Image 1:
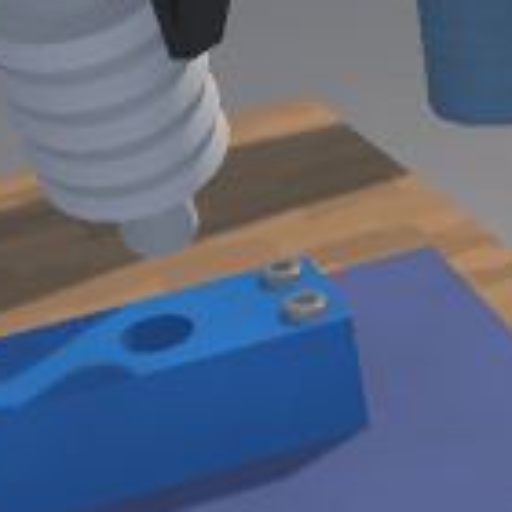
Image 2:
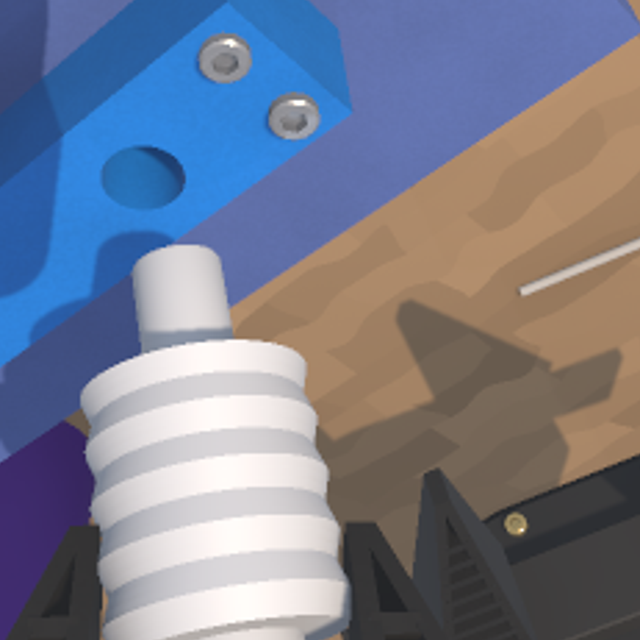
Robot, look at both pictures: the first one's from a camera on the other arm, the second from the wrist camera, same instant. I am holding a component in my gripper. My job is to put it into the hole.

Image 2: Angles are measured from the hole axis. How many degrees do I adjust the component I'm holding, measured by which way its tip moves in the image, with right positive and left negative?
9°
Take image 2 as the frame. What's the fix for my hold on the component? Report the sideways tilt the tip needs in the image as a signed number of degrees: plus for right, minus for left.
9°
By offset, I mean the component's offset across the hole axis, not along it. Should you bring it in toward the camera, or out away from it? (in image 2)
Out away from it
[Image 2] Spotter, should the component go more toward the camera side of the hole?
No
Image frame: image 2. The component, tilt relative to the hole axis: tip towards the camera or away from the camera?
towards
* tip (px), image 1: (161, 230)
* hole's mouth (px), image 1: (156, 333)
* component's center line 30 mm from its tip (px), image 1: (101, 66)
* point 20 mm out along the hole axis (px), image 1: (127, 212)
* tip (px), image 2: (175, 264)
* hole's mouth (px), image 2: (143, 178)
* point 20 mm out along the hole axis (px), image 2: (137, 287)
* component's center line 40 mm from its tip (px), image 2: (227, 610)
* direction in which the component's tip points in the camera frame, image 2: [-0.15, -0.81, 0.56]
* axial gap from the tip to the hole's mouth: 17 mm
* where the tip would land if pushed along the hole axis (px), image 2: (177, 173)
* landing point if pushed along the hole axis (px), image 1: (185, 333)
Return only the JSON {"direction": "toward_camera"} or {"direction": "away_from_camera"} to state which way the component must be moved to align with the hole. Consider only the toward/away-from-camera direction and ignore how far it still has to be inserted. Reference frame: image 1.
{"direction": "away_from_camera"}
